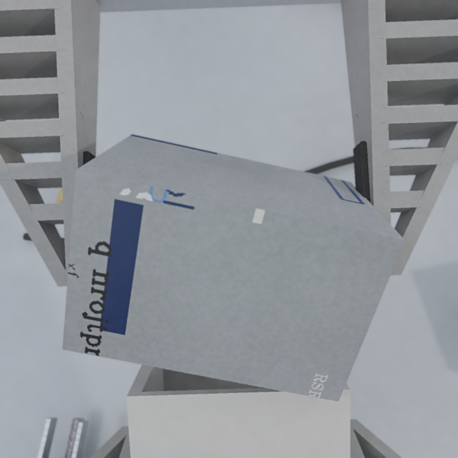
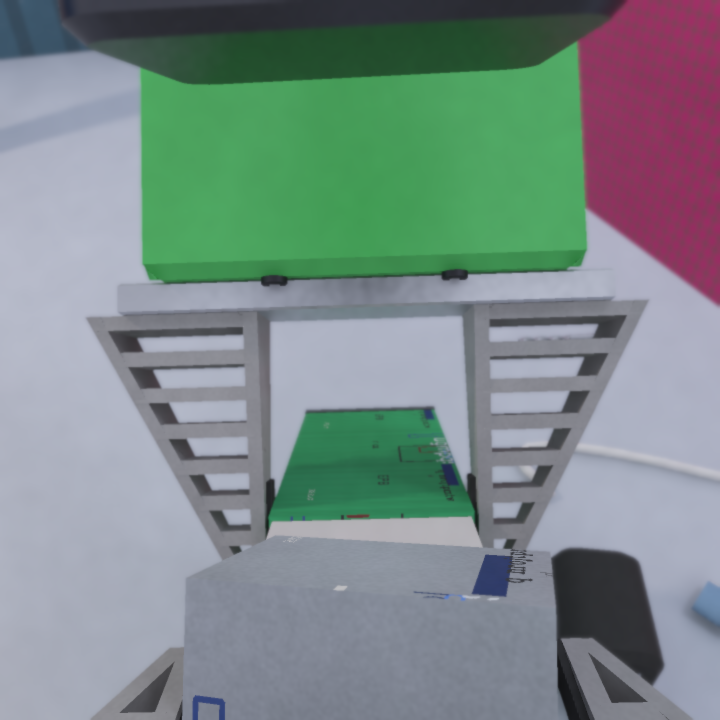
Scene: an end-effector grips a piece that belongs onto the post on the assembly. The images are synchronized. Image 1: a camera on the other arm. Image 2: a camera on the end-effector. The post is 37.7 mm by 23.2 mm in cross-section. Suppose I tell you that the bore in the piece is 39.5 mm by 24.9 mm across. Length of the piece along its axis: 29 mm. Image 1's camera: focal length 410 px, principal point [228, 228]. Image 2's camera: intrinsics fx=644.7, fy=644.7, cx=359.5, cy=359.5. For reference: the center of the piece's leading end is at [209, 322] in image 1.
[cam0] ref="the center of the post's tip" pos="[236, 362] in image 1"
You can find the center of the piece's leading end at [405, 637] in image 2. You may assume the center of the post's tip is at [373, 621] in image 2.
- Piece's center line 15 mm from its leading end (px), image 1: [225, 251]
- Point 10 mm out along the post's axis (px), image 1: [235, 313]
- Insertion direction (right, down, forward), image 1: [0.04, 0.99, 0.12]
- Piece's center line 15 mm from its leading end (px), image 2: [383, 676]
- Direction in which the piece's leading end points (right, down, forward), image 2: [0.26, 0.08, 0.96]
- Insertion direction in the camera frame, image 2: [0.01, -0.18, 0.98]
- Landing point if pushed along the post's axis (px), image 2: [402, 603]
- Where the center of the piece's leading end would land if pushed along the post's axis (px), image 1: [211, 370]
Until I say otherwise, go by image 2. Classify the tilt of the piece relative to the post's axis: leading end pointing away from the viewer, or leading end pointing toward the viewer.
Away
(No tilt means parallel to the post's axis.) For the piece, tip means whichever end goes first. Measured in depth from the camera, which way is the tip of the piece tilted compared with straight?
Away from the camera
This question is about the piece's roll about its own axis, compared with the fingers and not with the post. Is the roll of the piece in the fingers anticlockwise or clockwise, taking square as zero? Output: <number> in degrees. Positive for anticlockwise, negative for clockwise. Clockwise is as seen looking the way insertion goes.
-2
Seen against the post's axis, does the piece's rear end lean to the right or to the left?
Left
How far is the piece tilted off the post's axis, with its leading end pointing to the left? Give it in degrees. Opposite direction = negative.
-14
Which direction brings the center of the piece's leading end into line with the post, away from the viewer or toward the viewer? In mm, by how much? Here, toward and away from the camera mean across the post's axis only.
Away, 3.0 mm
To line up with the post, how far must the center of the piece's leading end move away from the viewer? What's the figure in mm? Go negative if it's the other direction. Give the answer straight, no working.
3.0
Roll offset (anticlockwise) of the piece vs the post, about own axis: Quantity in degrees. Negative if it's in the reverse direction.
0
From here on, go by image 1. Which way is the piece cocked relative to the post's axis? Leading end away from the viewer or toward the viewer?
Away
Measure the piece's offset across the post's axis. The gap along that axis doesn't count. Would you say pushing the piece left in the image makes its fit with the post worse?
Yes
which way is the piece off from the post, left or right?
left
